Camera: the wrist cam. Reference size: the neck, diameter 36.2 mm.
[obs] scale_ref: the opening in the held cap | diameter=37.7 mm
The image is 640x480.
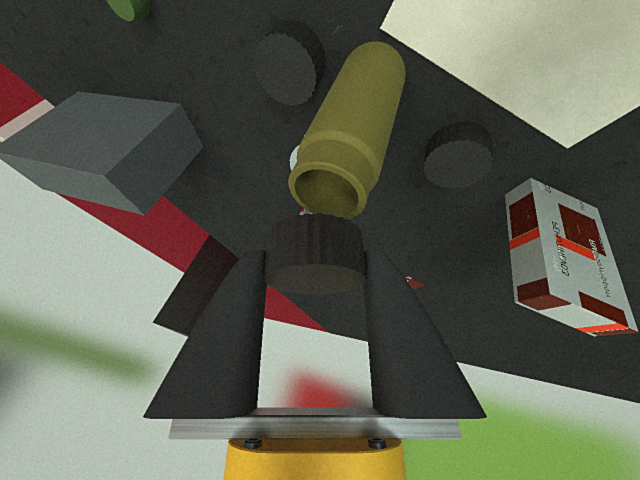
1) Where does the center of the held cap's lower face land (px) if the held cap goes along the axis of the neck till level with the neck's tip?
[325, 211]
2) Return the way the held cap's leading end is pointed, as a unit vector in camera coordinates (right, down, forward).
[0.00, -0.89, 0.46]
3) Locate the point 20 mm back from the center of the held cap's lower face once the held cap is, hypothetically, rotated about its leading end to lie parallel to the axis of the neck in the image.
[299, 277]
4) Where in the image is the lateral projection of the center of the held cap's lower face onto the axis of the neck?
[314, 223]
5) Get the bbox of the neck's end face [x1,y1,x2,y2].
[289, 164, 364, 220]
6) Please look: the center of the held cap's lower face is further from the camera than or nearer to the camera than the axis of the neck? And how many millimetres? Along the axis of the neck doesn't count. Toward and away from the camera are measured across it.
Further, 11.2 mm
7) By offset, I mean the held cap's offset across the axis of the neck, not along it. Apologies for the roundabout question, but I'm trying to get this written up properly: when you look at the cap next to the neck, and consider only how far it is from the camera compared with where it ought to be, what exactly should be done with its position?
Move it closer to the camera
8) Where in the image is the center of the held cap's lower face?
[315, 238]
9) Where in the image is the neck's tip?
[325, 195]
